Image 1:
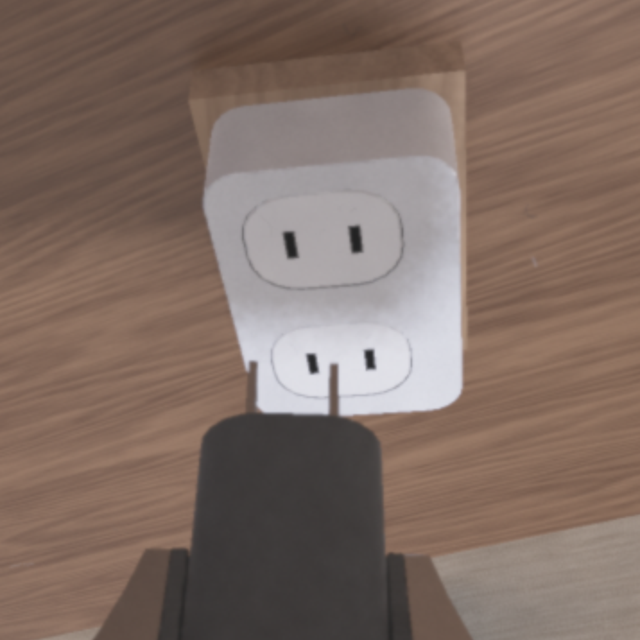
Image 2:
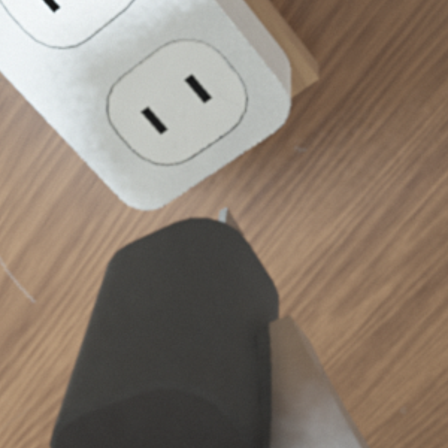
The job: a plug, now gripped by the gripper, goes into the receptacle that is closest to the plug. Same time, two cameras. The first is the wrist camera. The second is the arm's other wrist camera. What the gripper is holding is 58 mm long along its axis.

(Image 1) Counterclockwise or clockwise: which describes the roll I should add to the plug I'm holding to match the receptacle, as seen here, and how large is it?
Counterclockwise, 9°.

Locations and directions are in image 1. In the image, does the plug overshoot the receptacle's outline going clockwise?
Yes.

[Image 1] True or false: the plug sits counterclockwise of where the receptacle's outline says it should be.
False.

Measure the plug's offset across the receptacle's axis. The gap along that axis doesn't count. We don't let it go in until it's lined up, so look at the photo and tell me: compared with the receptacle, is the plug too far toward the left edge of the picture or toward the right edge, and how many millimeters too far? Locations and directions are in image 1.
Toward the left edge, 5 mm

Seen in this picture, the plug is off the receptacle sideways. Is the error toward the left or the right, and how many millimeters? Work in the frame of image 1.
Toward the left, 5 mm

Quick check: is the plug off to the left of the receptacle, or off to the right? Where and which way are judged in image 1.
It's off to the left.

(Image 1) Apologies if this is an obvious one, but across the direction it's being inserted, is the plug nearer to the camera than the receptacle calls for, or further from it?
nearer

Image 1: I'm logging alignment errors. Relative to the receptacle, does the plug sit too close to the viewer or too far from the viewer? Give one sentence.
It sits too close to the viewer.
